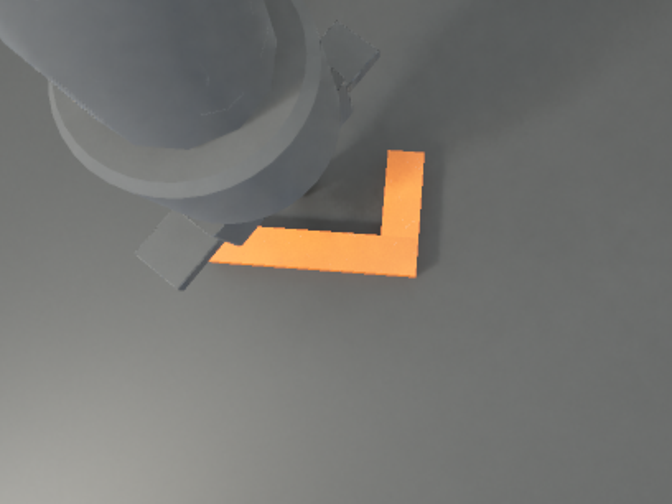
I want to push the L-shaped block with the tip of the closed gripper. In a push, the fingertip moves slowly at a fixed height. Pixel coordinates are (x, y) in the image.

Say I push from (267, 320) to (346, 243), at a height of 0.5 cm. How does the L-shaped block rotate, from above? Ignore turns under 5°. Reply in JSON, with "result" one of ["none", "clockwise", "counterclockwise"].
{"result": "none"}
